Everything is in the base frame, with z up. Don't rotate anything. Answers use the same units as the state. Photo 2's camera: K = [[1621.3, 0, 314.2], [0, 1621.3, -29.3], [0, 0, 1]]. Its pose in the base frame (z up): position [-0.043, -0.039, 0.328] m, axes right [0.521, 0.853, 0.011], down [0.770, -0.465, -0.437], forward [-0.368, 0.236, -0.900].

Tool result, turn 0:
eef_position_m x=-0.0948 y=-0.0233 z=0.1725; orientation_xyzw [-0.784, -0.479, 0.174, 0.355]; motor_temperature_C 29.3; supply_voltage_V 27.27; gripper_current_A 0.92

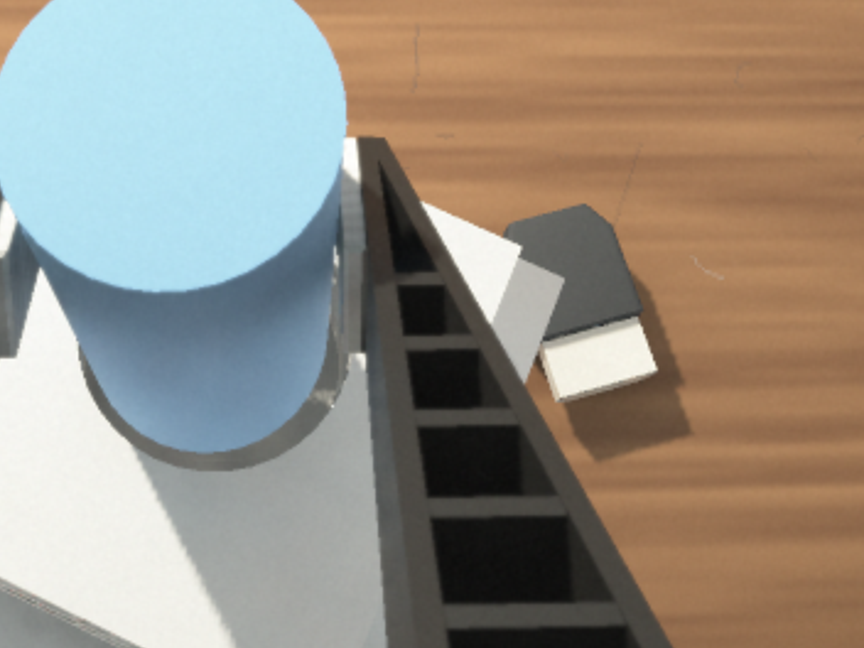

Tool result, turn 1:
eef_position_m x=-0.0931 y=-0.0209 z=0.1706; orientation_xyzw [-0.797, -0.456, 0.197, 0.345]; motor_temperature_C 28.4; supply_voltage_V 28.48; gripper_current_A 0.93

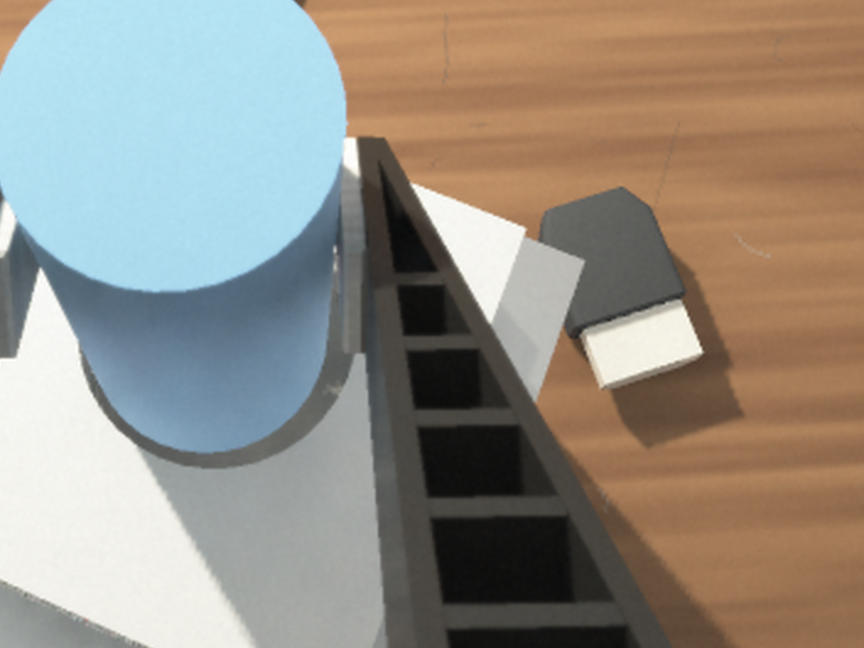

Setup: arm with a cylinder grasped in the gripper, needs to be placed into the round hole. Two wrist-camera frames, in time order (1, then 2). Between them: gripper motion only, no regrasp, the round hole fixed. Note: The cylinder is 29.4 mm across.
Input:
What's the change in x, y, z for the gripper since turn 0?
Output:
x=0.0017 y=0.0024 z=-0.0019

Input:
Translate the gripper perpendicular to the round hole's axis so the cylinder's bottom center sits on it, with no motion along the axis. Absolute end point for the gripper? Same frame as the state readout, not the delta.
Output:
x=-0.0937 y=-0.0194 z=0.1706

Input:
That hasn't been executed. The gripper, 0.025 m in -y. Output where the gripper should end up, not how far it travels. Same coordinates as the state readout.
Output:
x=-0.0931 y=-0.0459 z=0.1706
